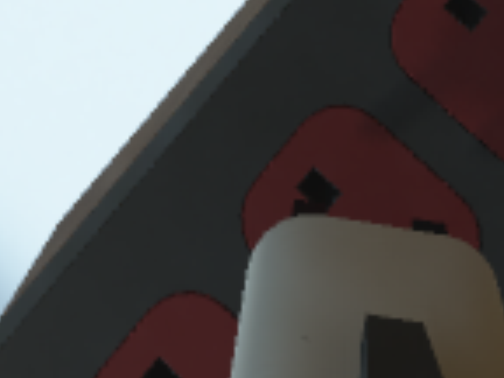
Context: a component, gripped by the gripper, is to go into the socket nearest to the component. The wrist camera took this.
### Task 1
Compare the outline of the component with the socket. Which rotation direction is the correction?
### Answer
Clockwise
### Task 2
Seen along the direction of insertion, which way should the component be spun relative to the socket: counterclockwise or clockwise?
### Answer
It should be spun clockwise.
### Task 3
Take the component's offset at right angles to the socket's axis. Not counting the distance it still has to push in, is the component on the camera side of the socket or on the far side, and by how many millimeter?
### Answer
On the camera side, 6.5 mm.
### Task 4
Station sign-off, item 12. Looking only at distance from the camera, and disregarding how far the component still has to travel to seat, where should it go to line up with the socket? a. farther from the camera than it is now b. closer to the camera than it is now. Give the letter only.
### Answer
a
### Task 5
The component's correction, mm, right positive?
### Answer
-1.4 mm
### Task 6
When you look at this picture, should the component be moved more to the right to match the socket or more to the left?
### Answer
left
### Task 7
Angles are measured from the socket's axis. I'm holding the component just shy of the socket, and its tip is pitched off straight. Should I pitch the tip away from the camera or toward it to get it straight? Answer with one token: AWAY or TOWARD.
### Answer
AWAY
